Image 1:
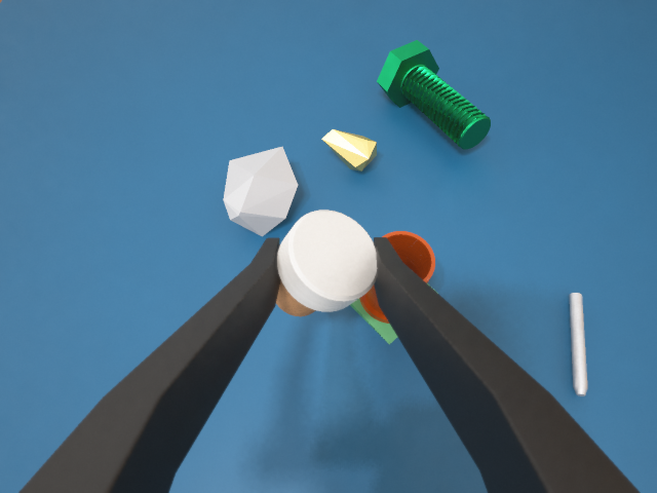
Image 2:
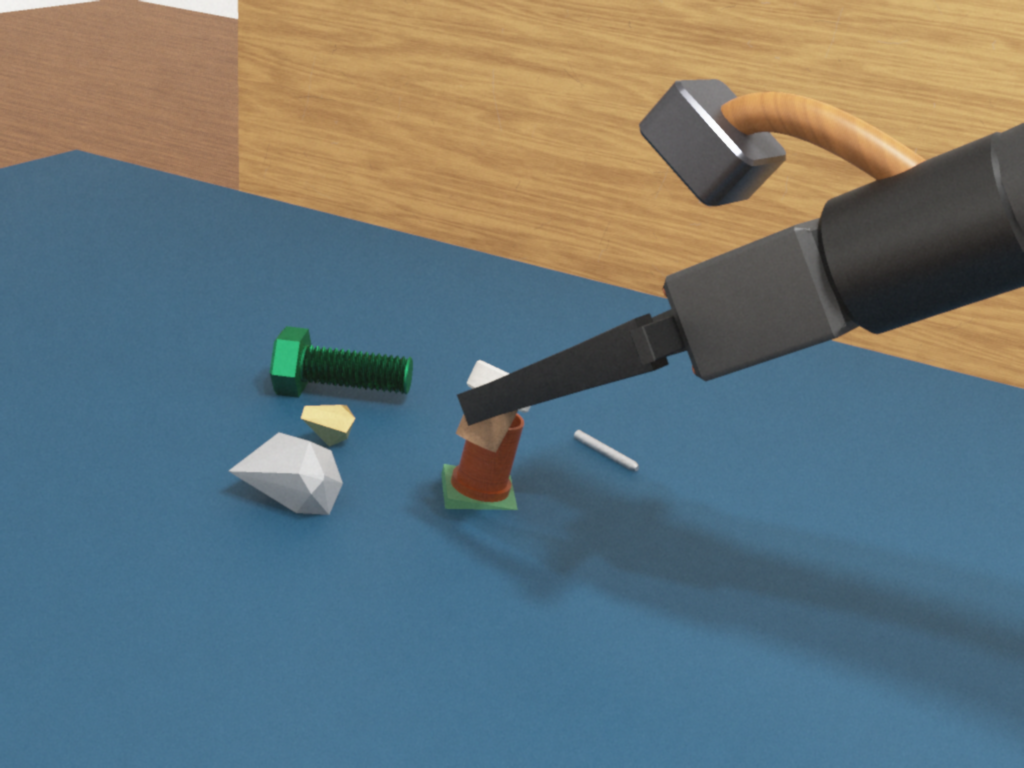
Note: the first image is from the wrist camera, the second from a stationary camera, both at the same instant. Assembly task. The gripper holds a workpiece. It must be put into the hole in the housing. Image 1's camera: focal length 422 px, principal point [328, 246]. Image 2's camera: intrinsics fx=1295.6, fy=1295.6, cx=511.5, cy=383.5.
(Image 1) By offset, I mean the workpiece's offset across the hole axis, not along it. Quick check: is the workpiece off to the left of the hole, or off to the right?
It's off to the left.

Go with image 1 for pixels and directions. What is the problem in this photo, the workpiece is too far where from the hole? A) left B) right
A

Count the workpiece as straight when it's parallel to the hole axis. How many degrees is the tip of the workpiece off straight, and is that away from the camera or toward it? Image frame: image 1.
5°, toward the camera

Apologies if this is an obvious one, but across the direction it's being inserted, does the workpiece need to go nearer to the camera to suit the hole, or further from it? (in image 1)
further

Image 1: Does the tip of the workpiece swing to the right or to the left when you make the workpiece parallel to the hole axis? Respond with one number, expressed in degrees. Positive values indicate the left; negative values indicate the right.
-24

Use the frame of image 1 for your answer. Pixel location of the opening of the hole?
[403, 259]

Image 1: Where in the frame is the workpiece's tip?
[297, 290]

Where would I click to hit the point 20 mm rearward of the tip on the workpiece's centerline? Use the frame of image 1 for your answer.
[320, 267]

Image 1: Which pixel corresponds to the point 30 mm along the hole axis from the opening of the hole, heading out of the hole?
[419, 217]

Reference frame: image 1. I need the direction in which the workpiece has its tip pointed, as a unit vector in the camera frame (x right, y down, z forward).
[-0.41, 0.42, 0.81]

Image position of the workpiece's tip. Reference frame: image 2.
[475, 442]

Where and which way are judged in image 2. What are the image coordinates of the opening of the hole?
[498, 417]

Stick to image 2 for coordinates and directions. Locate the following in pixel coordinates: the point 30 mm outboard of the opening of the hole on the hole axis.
[515, 356]

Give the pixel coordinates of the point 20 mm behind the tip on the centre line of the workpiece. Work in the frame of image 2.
[496, 399]

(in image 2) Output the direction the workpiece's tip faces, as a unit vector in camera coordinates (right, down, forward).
[-0.43, 0.90, 0.01]

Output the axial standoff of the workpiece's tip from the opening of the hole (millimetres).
4.0

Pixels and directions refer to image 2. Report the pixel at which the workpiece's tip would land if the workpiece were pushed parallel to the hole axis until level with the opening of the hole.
[473, 450]

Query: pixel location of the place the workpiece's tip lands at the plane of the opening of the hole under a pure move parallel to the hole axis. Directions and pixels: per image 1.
[298, 294]
